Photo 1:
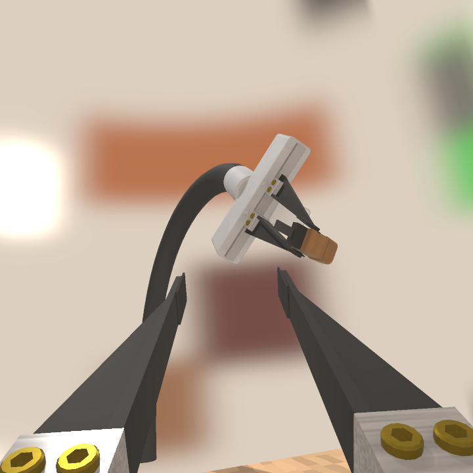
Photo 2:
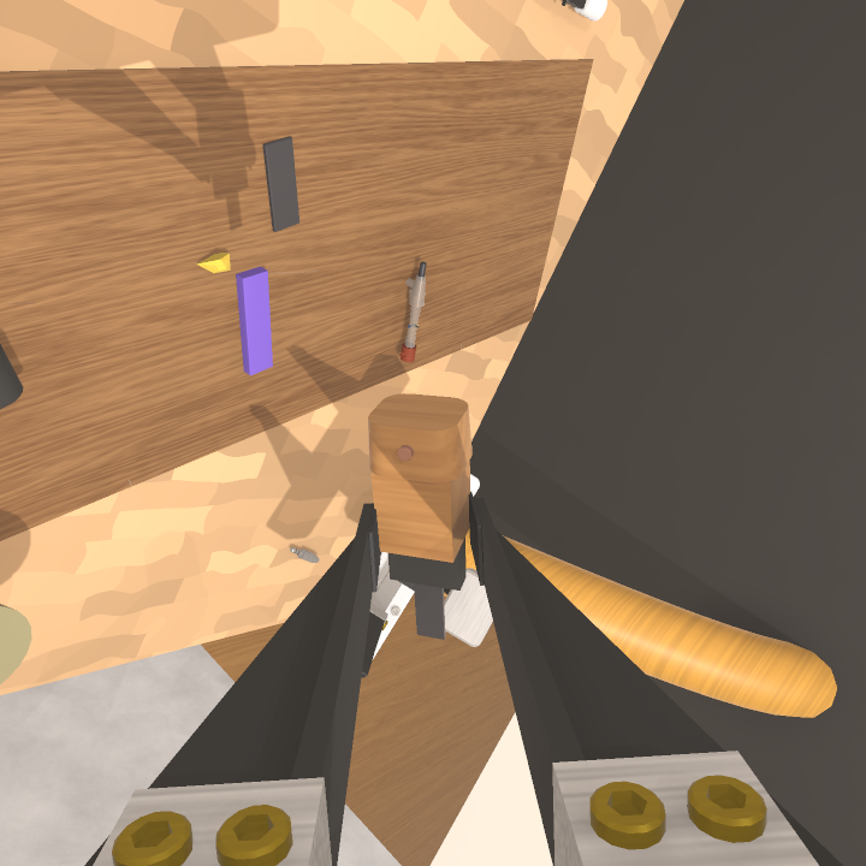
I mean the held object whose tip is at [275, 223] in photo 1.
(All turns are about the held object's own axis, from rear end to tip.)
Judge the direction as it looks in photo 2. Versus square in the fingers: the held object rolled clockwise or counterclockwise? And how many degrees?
Clockwise, 20 degrees
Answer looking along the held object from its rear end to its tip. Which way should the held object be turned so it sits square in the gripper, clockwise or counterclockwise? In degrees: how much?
Counterclockwise, 20 degrees
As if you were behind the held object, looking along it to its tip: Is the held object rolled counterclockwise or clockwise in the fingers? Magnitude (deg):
Clockwise, 20 degrees
